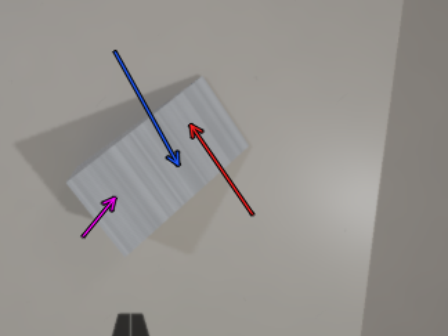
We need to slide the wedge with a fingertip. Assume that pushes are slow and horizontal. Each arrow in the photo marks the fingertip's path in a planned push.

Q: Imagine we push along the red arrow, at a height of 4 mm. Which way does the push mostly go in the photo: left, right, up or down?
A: up

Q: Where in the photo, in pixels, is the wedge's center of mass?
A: [145, 173]

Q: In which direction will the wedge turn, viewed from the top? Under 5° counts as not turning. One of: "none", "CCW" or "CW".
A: CCW
